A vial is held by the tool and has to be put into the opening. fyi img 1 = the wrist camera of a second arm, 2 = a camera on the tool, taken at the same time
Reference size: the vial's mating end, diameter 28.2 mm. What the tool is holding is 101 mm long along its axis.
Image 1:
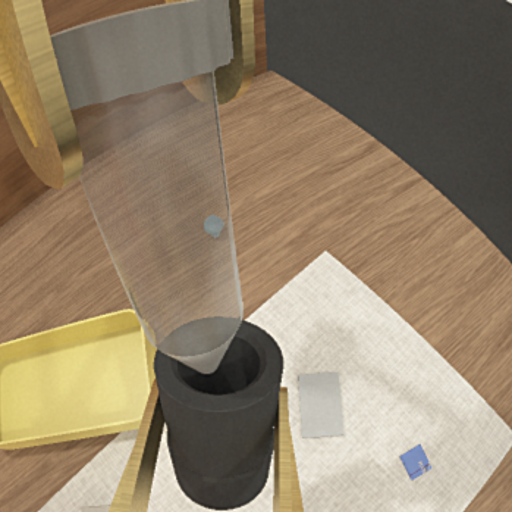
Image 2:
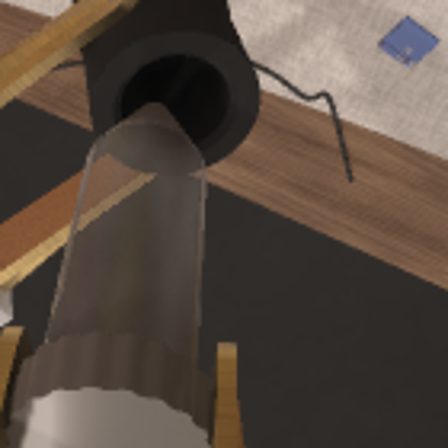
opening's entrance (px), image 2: [176, 107]
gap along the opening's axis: 0.0018 m
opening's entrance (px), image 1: [218, 357]
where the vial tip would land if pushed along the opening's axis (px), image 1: [207, 368]
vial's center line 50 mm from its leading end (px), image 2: [135, 245]
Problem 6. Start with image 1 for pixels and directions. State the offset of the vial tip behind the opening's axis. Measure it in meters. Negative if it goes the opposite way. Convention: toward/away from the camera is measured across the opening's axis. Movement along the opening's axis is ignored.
-0.0046
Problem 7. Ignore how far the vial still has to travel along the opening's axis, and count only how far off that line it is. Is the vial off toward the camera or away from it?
toward
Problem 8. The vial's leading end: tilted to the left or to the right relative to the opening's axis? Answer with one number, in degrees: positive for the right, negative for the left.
8
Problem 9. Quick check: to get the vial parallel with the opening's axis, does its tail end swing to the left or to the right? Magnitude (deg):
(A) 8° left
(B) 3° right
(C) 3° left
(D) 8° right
D
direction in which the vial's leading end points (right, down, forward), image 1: [0.05, 0.57, 0.82]
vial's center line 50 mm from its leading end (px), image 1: [172, 243]
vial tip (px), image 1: [207, 364]
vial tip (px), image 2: [154, 113]
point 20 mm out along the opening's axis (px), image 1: [217, 311]
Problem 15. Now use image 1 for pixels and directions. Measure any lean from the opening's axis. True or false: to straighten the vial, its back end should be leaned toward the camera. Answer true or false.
false
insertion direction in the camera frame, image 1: [-0.07, 0.70, 0.71]
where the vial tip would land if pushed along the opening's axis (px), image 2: [153, 110]
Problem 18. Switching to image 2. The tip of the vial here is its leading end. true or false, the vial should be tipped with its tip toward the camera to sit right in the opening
true
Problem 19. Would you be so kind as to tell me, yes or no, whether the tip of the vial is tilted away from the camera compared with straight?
Yes
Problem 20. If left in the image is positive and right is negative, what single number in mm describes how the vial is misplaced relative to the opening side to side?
+5.9 mm
